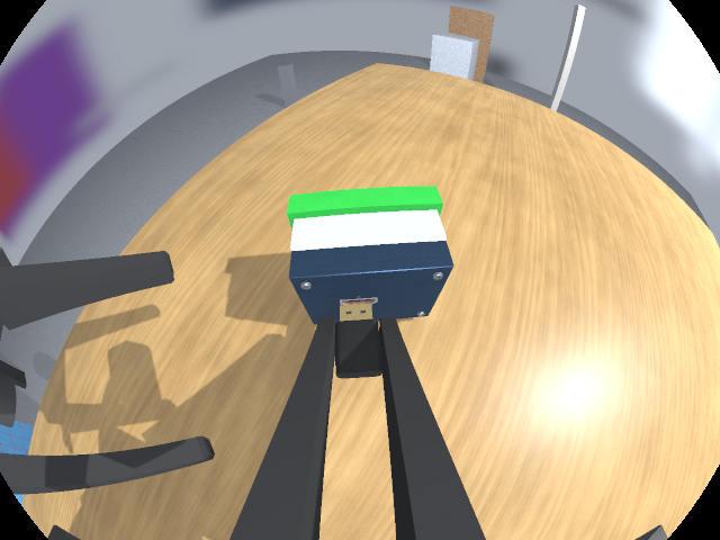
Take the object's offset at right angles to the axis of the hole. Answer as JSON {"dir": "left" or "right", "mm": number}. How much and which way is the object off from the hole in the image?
{"dir": "left", "mm": 1}

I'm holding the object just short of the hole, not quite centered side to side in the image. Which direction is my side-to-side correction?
Rightward.

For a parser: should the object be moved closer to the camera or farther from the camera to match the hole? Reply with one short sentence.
It should be moved closer to the camera.

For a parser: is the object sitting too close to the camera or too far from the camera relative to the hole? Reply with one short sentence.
It is too far from the camera.

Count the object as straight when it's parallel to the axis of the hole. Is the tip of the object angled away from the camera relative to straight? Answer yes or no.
yes
